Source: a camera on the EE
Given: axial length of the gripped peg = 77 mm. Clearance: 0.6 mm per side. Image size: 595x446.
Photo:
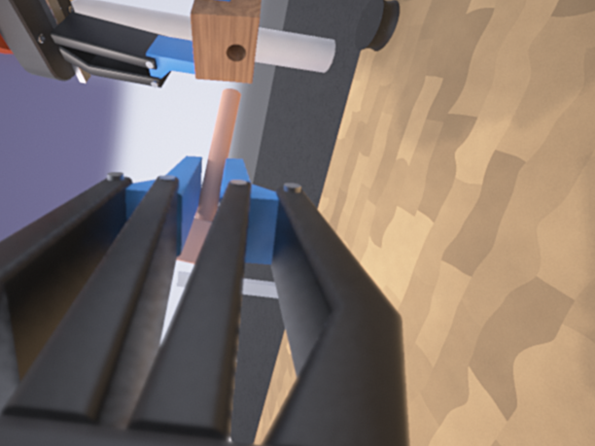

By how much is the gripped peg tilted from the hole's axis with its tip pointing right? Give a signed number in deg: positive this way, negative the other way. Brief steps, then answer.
Tip at (231, 92)
50 mm back along its center line: (209, 199)
If it were straight, that would be at (218, 186)
The difference has a component of 7.9 px left
At about 2.5 px/mm, that's 7.9 / 2.5 = 3.2 mm
Its tail end leans asin(3.2 / 50) = 4° that way, so its tip points right
Answer: 4
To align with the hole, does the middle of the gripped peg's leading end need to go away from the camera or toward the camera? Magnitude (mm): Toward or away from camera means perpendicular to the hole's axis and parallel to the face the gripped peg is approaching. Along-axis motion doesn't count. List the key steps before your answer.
Tip at (231, 92), hole at (236, 53)
Gap along the axis ≈ 24.4 mm
Pushed straight in, it lands at (236, 58)
Its miss has a component of 5.5 px away from the camera
Scale that way ≈ 1.76 px/mm
Offset = 5.5 / 1.76 = 3.1 mm
Answer: Toward, 3.1 mm
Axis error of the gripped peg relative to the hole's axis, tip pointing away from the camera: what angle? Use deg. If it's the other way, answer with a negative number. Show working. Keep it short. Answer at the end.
If it were straight, the gripped peg would be seen about 42° from end-on
It's seen about 64° from end-on
Its tail end leans 64 - 42 = 22° away from the camera, so its tip points toward the camera
Answer: -22
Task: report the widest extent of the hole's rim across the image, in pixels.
20 px
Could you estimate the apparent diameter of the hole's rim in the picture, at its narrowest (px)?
18 px
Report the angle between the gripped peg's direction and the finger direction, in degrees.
64°
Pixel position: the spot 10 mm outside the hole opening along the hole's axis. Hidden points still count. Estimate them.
(234, 66)
